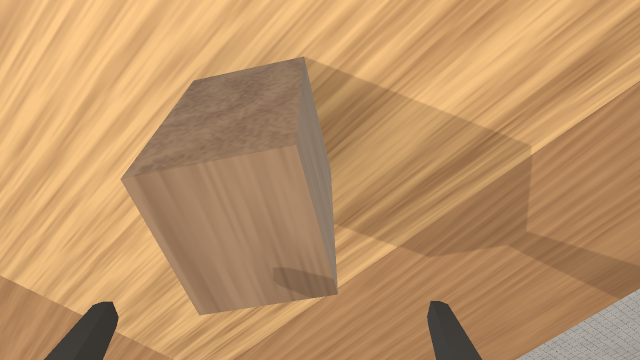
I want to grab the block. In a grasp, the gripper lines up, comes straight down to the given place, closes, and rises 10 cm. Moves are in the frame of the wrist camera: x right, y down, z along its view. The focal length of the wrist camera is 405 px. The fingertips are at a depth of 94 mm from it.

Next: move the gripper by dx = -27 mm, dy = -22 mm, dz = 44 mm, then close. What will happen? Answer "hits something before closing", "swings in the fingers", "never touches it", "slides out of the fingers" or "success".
hits something before closing

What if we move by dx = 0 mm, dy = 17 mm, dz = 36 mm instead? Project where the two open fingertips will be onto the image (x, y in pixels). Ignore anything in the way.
(172, 327) and (398, 326)

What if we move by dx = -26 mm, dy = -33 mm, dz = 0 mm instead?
(4, 165) and (318, 166)
